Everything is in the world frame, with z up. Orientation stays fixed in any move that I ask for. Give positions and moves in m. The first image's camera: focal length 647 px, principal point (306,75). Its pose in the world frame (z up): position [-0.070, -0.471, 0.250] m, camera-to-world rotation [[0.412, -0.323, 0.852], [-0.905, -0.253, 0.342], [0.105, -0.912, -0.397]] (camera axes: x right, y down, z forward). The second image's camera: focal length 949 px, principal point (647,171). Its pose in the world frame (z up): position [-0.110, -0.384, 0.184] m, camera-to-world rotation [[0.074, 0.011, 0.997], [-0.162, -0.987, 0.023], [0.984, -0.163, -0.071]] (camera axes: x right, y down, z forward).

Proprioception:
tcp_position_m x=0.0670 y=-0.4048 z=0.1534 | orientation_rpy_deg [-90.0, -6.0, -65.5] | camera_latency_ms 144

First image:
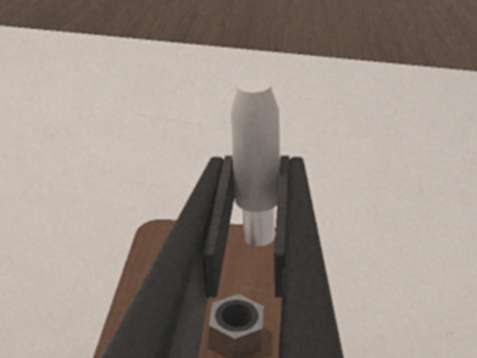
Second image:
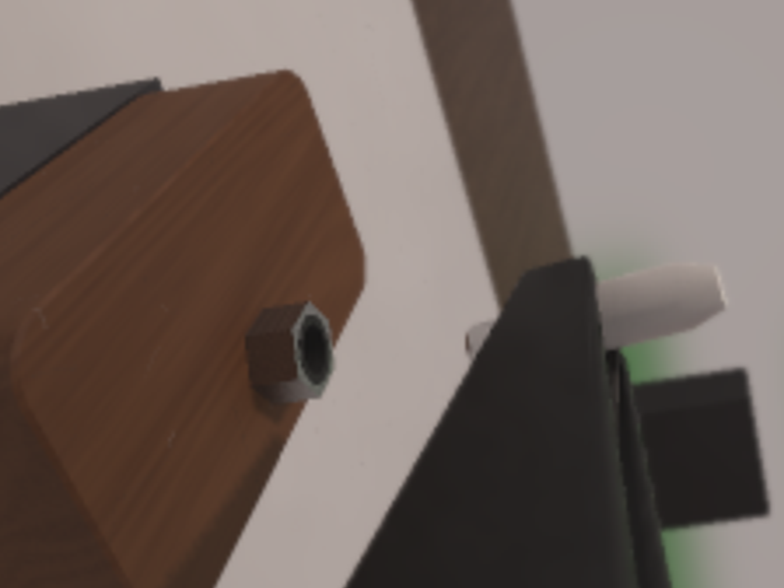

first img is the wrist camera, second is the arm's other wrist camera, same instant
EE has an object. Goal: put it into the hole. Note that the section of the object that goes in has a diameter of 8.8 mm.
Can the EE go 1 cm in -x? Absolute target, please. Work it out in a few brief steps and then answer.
Now at x=0.0670 y=-0.4048 z=0.1534
Move by x=-0.0100 y=0.0000 z=0.0000
x: 0.0670 - 0.0100 = 0.0570
y: -0.4048 + 0.0000 = -0.4048
z: 0.1534 + 0.0000 = 0.1534
Final answer: x=0.0570 y=-0.4048 z=0.1534
